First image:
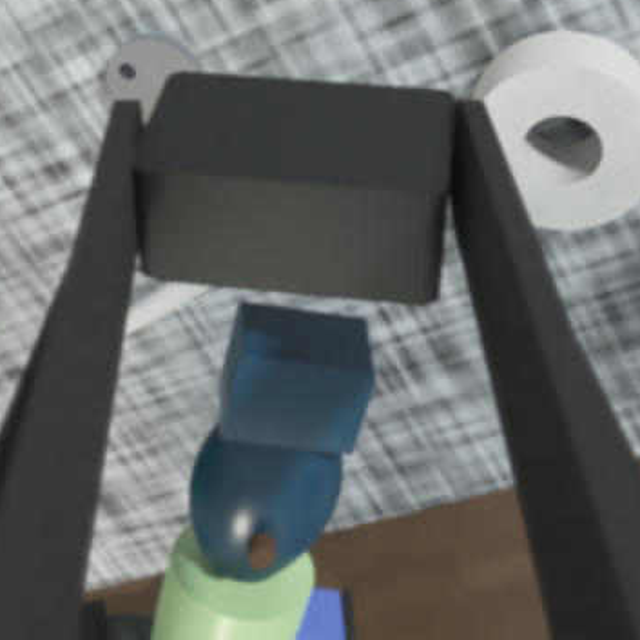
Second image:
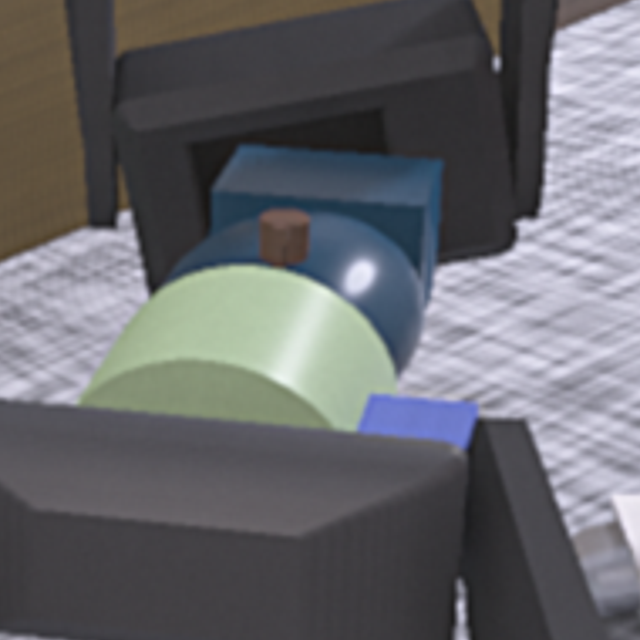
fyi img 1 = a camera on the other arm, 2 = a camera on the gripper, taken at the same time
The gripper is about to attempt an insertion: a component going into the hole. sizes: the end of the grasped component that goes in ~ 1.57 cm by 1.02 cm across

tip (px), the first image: (307, 335)
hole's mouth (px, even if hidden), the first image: (281, 248)
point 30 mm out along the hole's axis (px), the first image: (284, 439)
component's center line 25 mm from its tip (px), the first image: (263, 491)
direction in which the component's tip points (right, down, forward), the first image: [0.20, -0.85, -0.48]
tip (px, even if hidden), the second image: (339, 212)
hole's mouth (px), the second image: (296, 189)
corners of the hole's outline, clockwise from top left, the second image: (190, 148), (382, 112), (400, 229), (213, 263)
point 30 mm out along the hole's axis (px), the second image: (320, 336)
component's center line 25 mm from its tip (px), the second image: (286, 323)
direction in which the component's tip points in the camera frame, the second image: [0.22, -0.41, 0.88]
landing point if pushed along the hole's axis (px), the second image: (329, 164)
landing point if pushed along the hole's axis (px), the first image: (307, 260)
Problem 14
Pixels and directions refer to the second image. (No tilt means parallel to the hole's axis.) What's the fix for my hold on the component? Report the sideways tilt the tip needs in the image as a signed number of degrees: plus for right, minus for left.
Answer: -12°
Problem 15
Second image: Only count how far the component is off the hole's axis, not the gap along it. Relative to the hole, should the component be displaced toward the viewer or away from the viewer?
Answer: Away from the viewer
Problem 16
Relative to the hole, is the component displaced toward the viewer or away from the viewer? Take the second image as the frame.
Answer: Toward the viewer
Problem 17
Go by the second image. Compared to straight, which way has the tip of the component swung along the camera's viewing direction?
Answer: Away from the camera
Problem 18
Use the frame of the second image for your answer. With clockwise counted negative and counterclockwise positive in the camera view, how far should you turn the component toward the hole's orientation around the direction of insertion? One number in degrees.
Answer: +11°
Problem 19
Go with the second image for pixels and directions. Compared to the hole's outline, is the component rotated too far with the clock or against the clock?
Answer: with
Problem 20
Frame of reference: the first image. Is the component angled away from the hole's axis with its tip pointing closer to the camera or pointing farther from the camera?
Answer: farther
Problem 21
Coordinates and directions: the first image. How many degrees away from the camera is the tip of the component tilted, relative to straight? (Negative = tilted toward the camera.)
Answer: 3°
